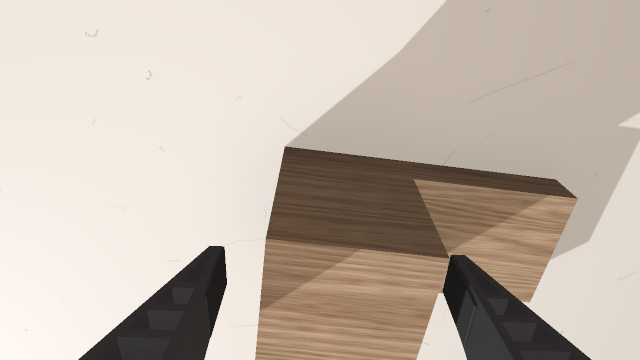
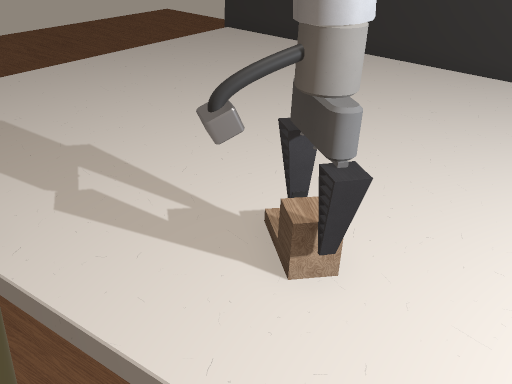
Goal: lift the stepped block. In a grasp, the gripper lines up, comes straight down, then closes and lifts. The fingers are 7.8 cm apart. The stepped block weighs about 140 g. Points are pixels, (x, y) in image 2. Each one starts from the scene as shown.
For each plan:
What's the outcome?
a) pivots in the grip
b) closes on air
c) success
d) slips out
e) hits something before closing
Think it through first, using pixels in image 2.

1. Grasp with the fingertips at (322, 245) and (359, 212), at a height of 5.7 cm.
Way in: clear.
The fingers overlap it by 1.0 cm from their tips.
They meet a corner or a slope.
That's too steep for friction to hold.
Answer: d

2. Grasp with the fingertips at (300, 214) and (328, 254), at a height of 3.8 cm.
Way in: clear.
The fingers overlap it by 2.8 cm from their tips.
Width at the pads: 5.1 cm
Once gripped, the pads press on it about 5° from head-on.
Weight: about 140 g
Center of mass: (305, 234), 1.5 cm horizontally from the middle of where it's gripped
The pads can hold that.
Answer: c

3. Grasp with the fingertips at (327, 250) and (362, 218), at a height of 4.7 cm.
Way in: clear.
The fingers overlap it by 1.9 cm from their tips.
They meet a corner or a slope.
That's too steep for friction to hold.
Answer: d

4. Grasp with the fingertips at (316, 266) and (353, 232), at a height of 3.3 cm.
Way in: clear.
The fingers overlap it by 3.3 cm from their tips.
They meet a corner or a slope.
That's too steep for friction to hold.
Answer: d

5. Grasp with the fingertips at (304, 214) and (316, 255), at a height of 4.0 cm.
Way in: clear.
The fingers overlap it by 2.6 cm from their tips.
Width at the pads: 5.2 cm
Once gripped, the pads press on it about 5° from head-on.
Weight: about 140 g
Center of mass: (305, 234), 1.5 cm horizontally from the middle of where it's gripped
The pads can hold that.
Answer: c

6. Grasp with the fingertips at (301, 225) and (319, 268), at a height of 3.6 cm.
Way in: a finger hits the stepped block at (296, 200).
Answer: e

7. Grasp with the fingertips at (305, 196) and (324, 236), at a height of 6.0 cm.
Way in: clear.
The fingers overlap it by 0.6 cm from their tips.
Width at the pads: 5.0 cm
Once gripped, the pads press on it head-on.
Weight: about 140 g
Center of mass: (305, 234), 1.6 cm horizontally from the middle of where it's gripped
The pads can hold that.
Answer: c

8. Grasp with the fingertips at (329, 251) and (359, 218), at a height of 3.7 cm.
Way in: clear.
The fingers overlap it by 2.9 cm from their tips.
They meet a corner or a slope.
That's too steep for friction to hold.
Answer: d
